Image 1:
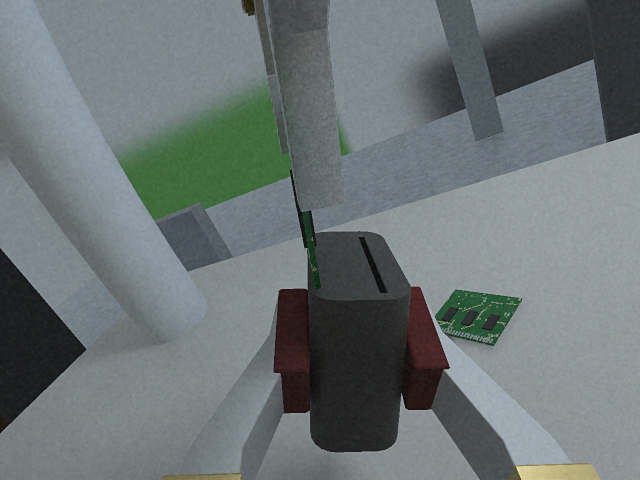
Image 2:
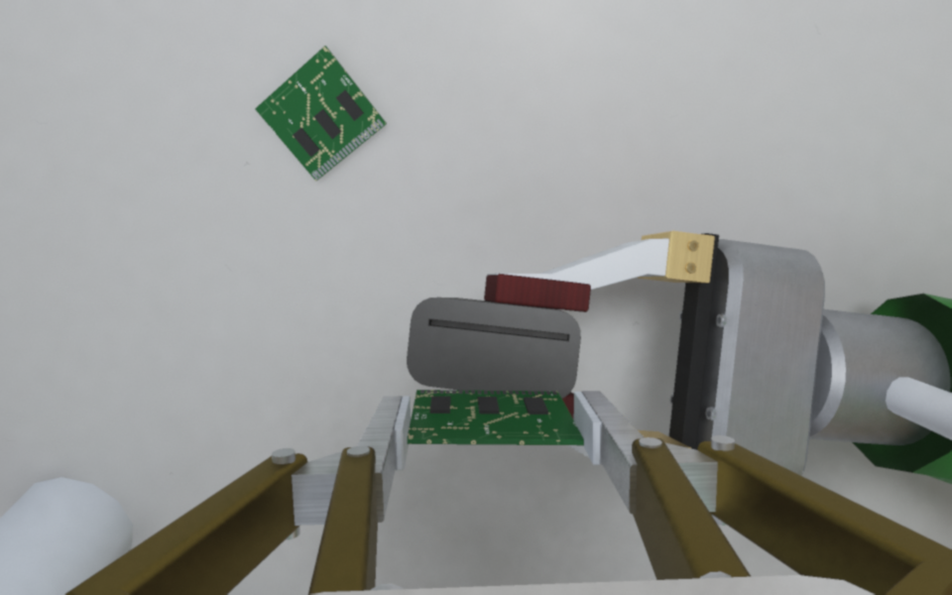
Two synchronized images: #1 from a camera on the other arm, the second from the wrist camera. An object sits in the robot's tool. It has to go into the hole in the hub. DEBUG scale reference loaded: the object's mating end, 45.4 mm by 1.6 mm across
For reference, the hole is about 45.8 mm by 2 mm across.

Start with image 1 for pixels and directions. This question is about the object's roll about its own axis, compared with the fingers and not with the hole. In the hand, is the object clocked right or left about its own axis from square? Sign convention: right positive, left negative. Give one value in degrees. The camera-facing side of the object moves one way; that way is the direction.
-2
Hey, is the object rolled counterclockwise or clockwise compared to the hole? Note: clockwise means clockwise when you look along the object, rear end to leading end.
counterclockwise
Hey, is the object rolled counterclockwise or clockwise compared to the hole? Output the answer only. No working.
counterclockwise
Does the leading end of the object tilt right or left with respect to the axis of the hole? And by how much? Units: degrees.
7° right
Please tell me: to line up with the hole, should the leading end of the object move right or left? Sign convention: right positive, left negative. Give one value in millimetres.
+20
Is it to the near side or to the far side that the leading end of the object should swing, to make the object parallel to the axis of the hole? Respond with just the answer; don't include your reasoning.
near side
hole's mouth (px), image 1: (370,259)
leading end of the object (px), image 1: (309,250)
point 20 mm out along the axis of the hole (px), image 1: (373,201)
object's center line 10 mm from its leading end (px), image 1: (305,223)
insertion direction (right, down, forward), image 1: [0.01, 0.93, 0.36]
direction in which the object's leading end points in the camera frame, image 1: [0.14, 0.87, 0.47]
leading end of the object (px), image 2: (487,392)
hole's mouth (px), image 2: (498,329)
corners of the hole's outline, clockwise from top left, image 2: (429,319), (569,334), (568,340), (428,325)
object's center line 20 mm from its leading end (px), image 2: (491,413)
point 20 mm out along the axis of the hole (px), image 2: (495,333)
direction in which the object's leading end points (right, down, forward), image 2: [-0.03, -0.15, 0.99]
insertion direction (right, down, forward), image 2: [0.08, 0.00, 1.00]
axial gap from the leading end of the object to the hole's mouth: 3 mm
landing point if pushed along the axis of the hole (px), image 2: (488,391)
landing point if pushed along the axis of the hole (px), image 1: (309,259)
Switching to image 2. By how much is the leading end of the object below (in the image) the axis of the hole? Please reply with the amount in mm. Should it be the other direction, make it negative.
+20
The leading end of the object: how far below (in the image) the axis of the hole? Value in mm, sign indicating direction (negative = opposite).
+20
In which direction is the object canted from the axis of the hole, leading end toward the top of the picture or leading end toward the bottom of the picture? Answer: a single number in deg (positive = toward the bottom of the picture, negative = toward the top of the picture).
-9
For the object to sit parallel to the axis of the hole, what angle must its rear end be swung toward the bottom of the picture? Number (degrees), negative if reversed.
-9
